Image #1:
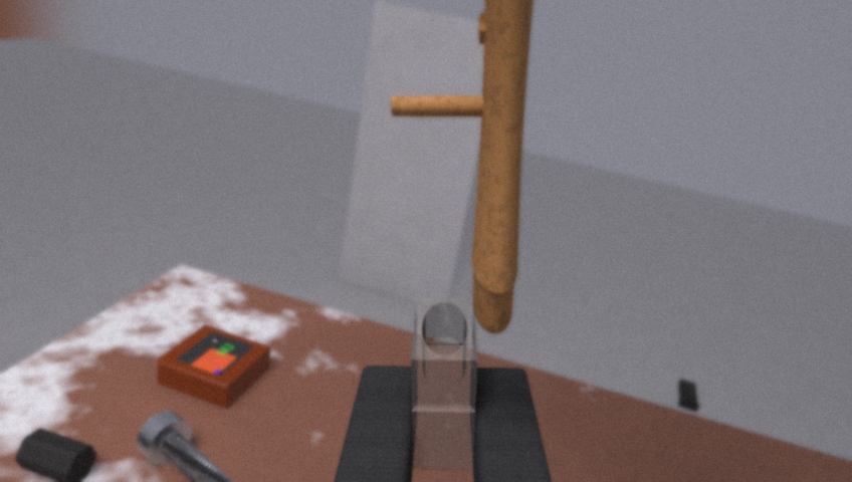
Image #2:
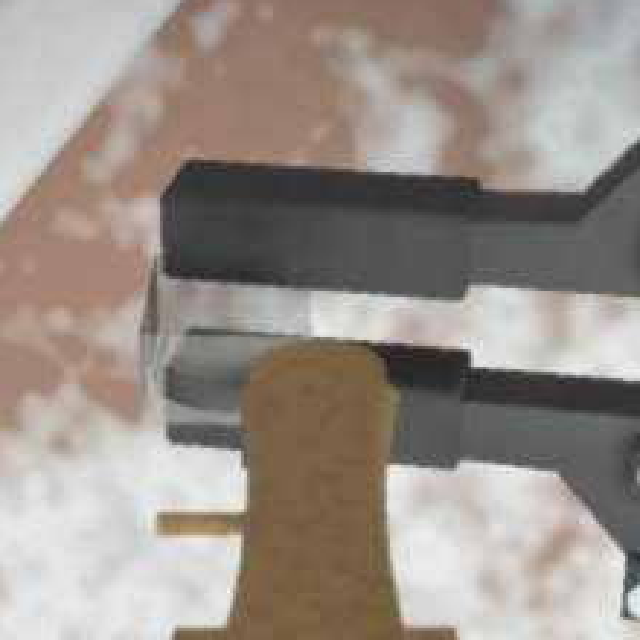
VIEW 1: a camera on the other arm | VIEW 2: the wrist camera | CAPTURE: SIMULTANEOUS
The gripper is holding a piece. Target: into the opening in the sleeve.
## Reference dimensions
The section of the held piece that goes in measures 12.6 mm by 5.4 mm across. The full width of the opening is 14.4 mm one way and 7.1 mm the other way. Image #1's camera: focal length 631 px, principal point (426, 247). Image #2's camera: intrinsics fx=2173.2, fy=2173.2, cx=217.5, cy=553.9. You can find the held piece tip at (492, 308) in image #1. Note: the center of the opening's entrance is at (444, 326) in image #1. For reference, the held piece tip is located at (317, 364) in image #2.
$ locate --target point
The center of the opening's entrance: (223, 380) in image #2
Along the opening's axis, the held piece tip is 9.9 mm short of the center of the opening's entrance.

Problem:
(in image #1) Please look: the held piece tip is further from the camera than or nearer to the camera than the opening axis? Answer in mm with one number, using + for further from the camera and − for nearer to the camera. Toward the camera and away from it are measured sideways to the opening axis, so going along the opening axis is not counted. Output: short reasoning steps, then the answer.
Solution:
Image #1: leading end at (492, 308), opening at (444, 326)
Image #2: leading end at (317, 364), opening at (223, 380)
Let g be the gap along the axis, d the offset away from image #1's camera, and s the offset to the right in image #1
s ≈ 6.8 mm
In image #1 it looks 2.7 mm out along the axis: 0.82 g + 0.57 d - 0.02 s = 2.7
In image #2 it looks 8.6 mm across the axis (right is positive): -1.0 d - 0.09 s = 8.6
Solving: g = 9.9 mm, d = -9.2 mm
Answer: -9.2

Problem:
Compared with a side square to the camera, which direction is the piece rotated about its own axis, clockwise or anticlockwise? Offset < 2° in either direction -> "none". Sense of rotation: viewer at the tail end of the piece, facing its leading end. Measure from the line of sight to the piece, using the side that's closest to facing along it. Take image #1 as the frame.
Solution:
anticlockwise

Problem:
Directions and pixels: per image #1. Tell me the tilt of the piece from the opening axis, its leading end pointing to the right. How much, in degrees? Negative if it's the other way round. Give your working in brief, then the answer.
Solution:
Leading end at (492, 308)
30 mm back along its center line: (503, 89)
If it were straight, that would be at (503, 88)
The difference has a component of 0.0 px to the left
At about 8.77 px/mm, that's 0.0 / 8.77 = 0.0 mm
Its tail end leans asin(0.0 / 30) = 0° that way
Answer: 0

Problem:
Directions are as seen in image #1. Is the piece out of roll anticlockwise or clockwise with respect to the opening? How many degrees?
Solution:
anticlockwise, 1°

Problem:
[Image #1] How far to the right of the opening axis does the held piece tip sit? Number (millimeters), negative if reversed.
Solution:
+6.8

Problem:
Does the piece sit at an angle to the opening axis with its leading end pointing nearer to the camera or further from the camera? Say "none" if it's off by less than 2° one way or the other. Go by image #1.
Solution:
none

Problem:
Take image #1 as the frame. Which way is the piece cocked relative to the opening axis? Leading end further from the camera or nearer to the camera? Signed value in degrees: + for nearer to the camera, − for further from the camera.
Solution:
-1
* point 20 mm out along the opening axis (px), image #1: (446, 211)
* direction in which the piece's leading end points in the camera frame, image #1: [0.00, 0.88, 0.48]
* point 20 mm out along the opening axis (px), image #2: (211, 472)
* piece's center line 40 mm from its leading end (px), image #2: (315, 578)
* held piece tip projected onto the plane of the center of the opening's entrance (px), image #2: (319, 322)
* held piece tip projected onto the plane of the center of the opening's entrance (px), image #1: (488, 365)

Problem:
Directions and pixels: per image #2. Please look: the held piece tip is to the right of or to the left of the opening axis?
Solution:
right

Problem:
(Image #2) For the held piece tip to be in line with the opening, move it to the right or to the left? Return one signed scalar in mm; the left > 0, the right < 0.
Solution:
+9.0

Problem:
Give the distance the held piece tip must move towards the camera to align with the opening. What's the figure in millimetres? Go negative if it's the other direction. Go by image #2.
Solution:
-7.2
